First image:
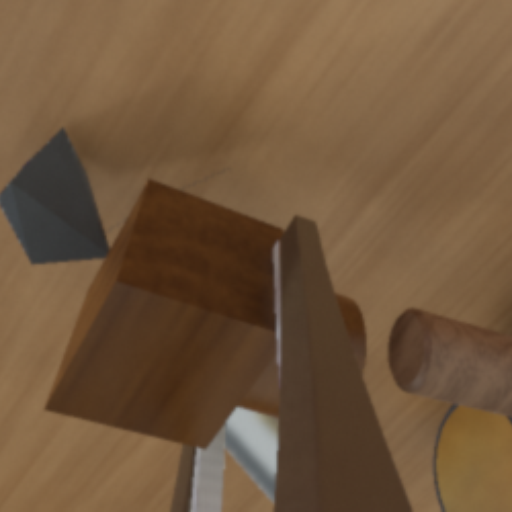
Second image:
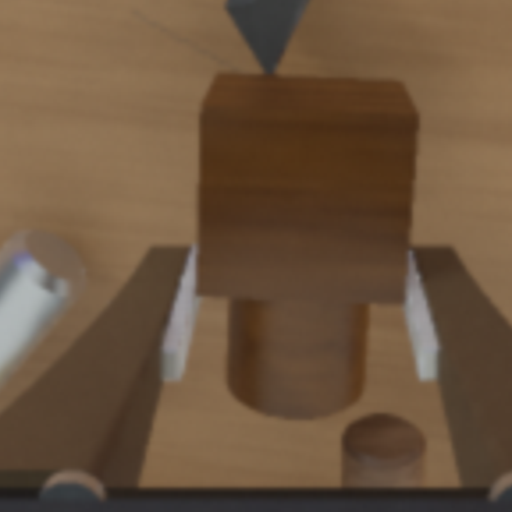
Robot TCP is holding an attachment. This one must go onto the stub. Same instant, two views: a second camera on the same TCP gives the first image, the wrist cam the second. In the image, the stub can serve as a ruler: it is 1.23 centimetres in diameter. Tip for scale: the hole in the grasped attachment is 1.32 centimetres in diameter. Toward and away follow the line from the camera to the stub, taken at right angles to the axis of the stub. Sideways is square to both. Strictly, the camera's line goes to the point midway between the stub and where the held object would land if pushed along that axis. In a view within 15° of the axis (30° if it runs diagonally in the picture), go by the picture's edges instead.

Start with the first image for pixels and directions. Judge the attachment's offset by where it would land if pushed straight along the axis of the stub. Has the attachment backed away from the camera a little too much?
Yes

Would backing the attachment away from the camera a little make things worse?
Yes

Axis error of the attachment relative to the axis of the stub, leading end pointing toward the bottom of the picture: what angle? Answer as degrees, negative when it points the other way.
2.8

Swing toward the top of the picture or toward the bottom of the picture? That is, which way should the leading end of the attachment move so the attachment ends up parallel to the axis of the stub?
Up

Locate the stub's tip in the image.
[405, 347]

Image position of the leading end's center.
[335, 359]

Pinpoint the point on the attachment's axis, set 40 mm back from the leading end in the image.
[125, 293]

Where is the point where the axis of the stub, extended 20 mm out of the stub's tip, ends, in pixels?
[299, 319]

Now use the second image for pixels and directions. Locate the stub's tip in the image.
[383, 435]

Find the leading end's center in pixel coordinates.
[295, 380]

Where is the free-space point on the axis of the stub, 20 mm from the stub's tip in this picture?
[386, 309]

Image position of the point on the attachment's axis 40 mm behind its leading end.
[308, 121]

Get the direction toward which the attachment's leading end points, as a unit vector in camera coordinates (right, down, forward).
[-0.05, 0.98, 0.19]

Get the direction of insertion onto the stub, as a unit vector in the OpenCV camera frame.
[0.00, 0.98, 0.21]

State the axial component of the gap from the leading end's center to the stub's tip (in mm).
6 mm

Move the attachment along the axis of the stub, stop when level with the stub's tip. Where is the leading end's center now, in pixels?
[295, 414]

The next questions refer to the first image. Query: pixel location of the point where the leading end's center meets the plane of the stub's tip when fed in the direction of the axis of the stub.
[362, 366]

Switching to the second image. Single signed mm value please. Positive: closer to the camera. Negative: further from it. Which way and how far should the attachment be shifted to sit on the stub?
5

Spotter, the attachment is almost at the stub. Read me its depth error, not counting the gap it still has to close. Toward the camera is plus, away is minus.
-5 mm
